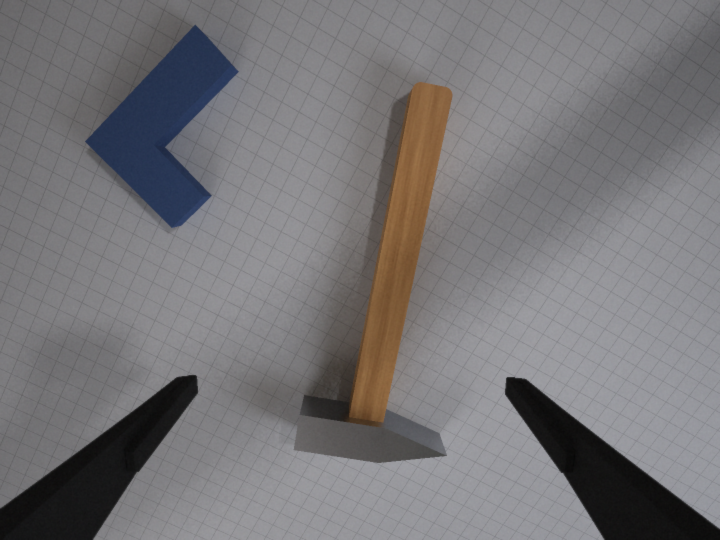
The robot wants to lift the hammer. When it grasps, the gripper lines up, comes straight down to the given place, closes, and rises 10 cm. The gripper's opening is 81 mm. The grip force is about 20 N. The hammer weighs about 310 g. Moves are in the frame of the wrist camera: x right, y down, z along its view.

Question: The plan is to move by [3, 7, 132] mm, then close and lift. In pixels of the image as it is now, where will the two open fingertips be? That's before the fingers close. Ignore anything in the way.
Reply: [291, 334] and [431, 335]

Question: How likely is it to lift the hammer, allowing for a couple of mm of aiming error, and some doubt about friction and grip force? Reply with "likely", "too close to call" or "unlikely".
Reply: likely
